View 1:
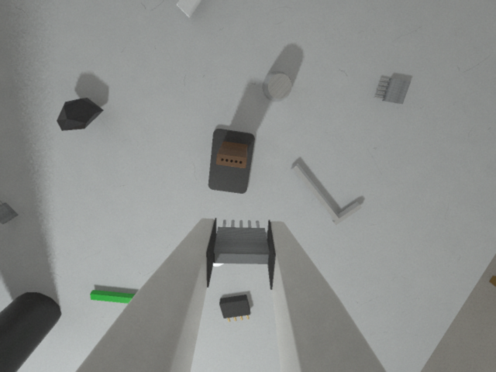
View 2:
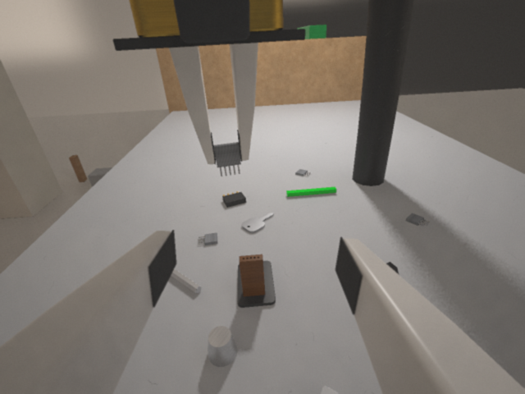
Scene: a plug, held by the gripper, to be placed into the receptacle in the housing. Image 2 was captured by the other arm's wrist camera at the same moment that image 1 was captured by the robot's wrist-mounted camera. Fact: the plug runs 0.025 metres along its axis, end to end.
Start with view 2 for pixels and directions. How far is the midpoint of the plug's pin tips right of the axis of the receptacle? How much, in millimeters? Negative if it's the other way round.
-9.7
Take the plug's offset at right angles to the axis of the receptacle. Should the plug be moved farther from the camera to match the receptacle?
No
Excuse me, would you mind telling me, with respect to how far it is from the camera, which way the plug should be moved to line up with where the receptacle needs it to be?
Nearer the camera
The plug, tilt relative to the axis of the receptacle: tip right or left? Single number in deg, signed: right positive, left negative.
2
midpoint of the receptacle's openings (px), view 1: (231,161)
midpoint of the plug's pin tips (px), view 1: (241,221)
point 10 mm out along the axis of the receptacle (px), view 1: (230,164)
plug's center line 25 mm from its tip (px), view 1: (241,258)
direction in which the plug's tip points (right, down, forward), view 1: [-0.03, -0.36, 0.93]
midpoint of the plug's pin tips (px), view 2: (230,175)
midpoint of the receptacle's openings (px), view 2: (250,257)
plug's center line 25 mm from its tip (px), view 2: (226,144)
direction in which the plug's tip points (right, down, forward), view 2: [0.08, 0.86, 0.50]
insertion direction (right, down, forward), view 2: [0.05, 0.87, 0.50]
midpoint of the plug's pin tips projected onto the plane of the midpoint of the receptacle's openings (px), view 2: (240,257)
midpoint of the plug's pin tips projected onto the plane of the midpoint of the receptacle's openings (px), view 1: (244,164)
